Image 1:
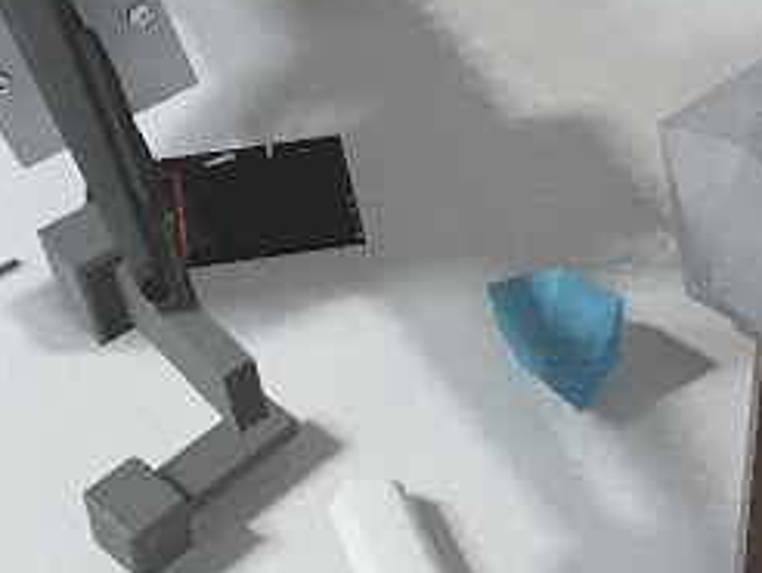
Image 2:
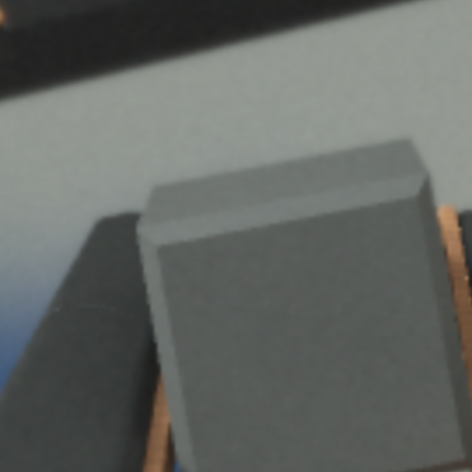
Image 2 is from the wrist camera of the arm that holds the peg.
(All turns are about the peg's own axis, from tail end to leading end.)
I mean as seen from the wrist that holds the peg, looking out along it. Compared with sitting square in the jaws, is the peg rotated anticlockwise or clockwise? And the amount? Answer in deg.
Anticlockwise, 10°

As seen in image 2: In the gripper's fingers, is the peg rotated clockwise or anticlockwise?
Anticlockwise

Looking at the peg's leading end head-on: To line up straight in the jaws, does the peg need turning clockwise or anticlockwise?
Anticlockwise
